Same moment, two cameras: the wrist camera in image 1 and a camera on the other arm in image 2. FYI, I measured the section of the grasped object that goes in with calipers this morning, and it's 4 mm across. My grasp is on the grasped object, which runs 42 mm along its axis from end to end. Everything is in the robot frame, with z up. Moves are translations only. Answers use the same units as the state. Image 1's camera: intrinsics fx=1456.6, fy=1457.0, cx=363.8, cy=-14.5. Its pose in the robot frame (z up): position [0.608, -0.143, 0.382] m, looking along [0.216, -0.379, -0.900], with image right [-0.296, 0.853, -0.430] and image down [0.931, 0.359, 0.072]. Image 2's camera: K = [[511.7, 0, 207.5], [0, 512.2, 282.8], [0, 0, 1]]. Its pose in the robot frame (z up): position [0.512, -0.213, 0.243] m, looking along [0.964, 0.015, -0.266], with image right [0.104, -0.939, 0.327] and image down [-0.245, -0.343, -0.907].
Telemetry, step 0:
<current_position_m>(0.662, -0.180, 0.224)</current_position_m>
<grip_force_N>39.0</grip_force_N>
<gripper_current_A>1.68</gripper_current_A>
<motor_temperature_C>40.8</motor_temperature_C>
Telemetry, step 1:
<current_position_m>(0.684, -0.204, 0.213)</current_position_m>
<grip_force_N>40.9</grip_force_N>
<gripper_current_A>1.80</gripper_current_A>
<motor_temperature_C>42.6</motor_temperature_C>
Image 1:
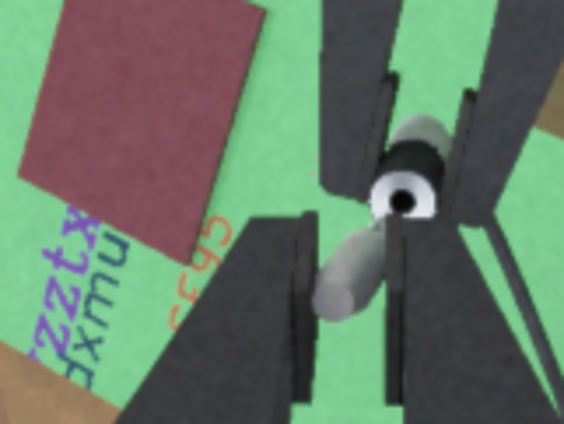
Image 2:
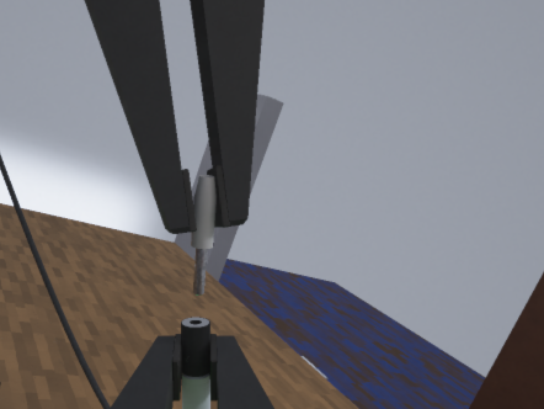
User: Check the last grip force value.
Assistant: 40.9 N
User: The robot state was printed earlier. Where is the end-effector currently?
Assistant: (0.684, -0.204, 0.213)
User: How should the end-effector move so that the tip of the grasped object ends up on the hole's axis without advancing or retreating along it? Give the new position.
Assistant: (0.683, -0.203, 0.213)
